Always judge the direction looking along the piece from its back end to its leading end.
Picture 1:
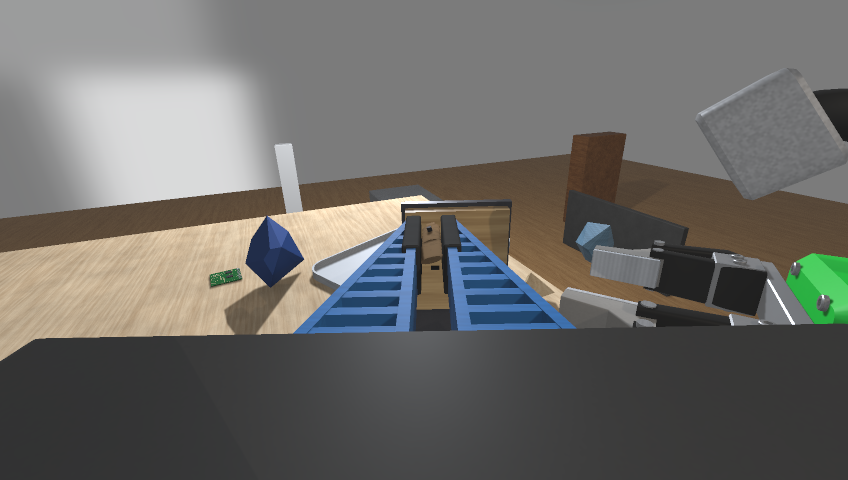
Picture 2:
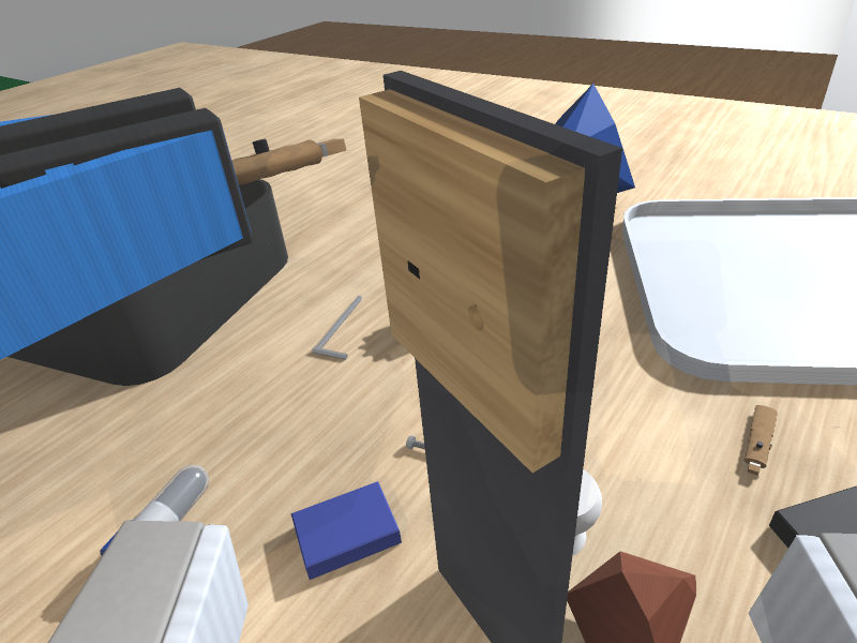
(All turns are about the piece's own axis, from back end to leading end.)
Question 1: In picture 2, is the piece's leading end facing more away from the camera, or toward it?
away
